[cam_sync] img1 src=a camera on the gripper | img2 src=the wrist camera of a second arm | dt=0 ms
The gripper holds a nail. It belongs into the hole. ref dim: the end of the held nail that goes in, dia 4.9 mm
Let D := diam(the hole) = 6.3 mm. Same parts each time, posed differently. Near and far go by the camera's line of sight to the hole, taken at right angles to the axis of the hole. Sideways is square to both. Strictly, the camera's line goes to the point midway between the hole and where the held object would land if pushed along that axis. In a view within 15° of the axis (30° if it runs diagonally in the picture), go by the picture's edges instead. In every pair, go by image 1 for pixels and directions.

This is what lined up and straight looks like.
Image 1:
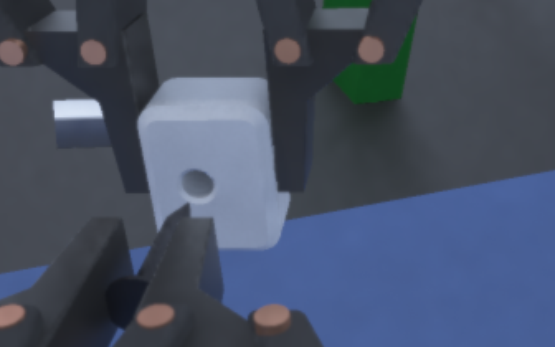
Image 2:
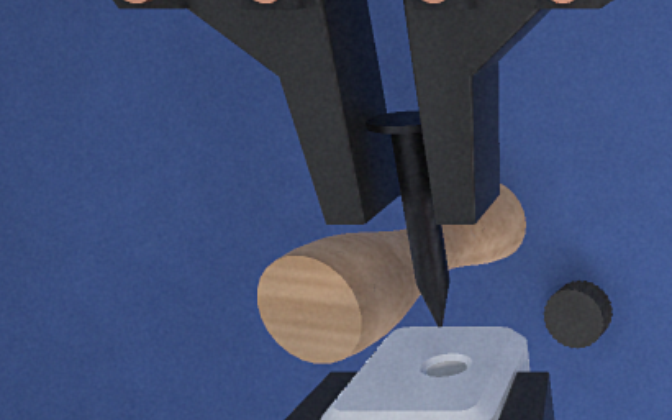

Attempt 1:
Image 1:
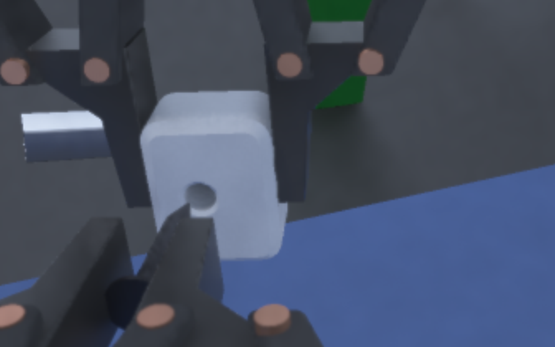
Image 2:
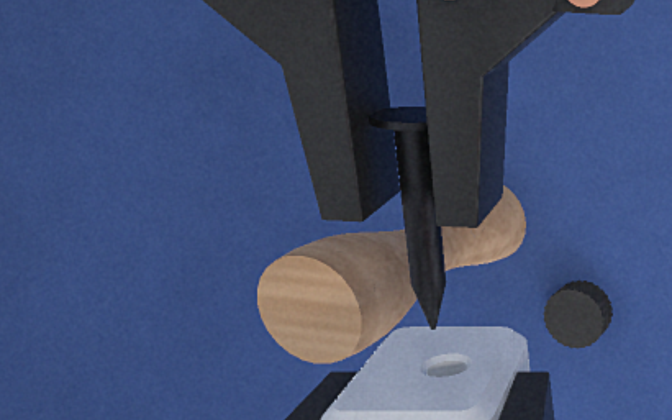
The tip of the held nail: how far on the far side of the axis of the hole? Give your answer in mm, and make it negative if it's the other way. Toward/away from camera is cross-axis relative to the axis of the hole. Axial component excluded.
-3
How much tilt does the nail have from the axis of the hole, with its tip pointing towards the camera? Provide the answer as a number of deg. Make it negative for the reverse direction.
+1
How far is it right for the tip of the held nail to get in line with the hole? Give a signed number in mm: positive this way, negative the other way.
+2
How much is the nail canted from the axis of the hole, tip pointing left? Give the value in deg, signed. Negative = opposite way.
-3

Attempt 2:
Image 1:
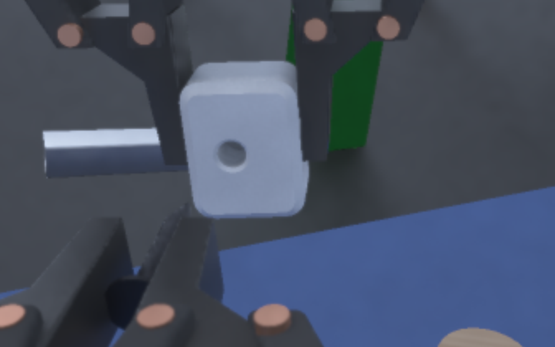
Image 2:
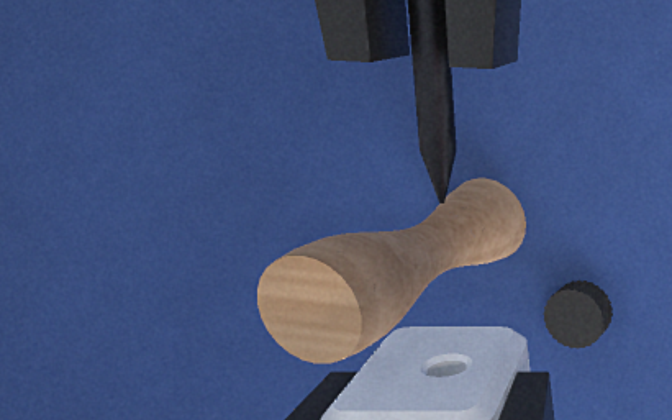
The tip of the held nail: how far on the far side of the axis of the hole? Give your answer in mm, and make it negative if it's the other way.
0
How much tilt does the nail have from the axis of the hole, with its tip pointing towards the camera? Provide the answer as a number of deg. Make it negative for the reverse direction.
+5
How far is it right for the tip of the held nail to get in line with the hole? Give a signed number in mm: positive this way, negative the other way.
+4
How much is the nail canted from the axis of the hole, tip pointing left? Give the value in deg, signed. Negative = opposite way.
-1

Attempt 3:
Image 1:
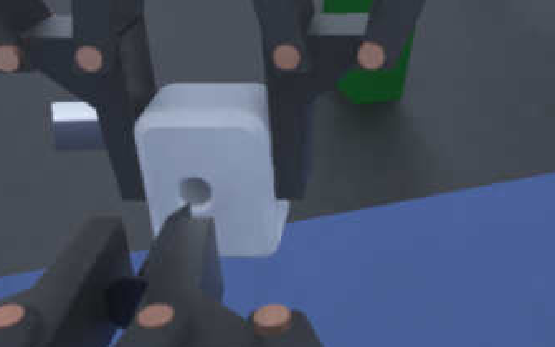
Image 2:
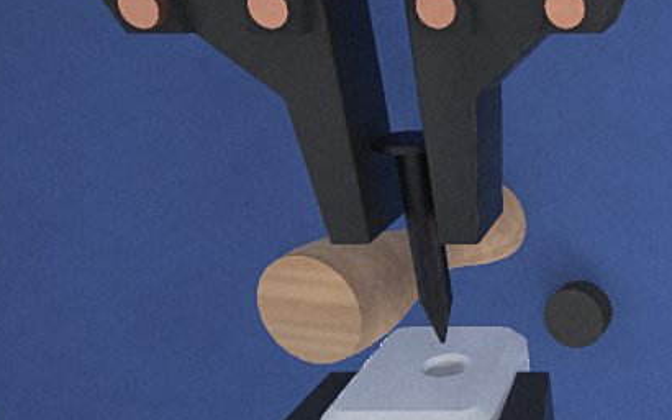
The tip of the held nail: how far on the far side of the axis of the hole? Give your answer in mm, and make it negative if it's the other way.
0
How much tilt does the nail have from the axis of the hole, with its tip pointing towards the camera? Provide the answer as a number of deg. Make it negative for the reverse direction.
0
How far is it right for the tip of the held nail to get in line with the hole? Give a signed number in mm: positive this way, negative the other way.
0
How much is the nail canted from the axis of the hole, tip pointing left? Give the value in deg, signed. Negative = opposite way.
0
